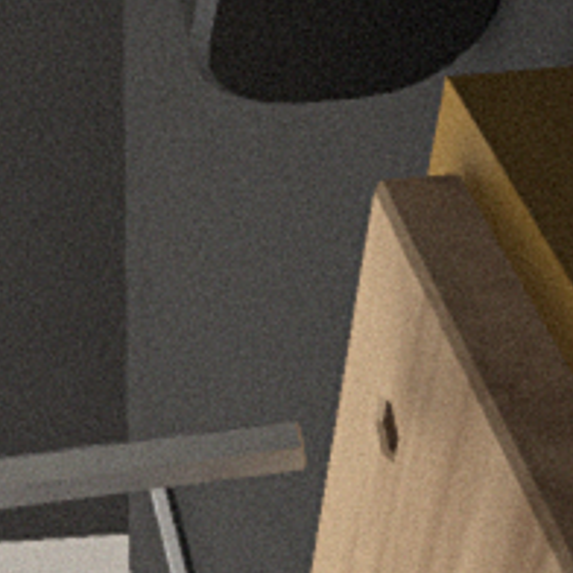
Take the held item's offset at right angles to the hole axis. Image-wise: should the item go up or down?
Up
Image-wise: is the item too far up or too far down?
Too far down
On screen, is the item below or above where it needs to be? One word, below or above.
below
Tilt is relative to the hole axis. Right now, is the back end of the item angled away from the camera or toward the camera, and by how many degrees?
Away from the camera, 4 degrees
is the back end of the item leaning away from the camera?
yes
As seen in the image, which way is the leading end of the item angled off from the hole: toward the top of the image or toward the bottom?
top
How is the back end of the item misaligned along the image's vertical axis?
Tilted down
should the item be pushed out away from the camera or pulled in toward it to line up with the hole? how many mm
pushed out away from the camera, 5.3 mm
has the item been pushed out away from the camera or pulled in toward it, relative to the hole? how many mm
pulled in toward the camera, 5.3 mm
